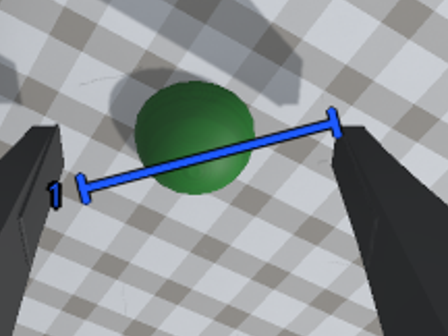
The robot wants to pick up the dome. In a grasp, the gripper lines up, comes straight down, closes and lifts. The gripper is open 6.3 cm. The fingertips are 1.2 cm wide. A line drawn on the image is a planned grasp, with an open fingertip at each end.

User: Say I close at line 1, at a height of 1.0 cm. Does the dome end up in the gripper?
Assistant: No.
